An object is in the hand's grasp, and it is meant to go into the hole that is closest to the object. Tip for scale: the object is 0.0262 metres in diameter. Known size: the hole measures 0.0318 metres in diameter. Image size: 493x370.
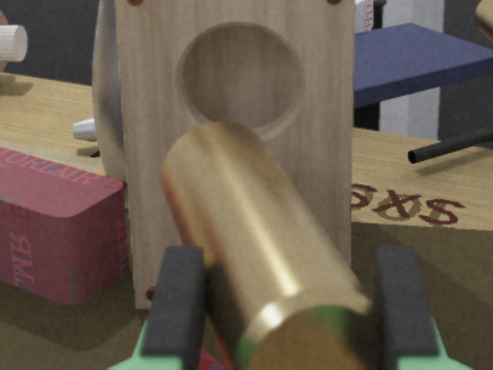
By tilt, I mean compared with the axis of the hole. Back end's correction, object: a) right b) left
b
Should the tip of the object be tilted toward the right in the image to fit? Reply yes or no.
yes
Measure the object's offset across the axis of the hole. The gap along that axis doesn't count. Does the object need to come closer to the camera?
Yes.
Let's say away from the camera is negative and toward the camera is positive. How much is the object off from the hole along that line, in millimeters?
-11.2 mm
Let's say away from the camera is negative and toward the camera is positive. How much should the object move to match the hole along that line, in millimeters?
+11.2 mm
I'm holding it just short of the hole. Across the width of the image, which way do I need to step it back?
To the right.
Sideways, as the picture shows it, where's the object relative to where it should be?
Too far left
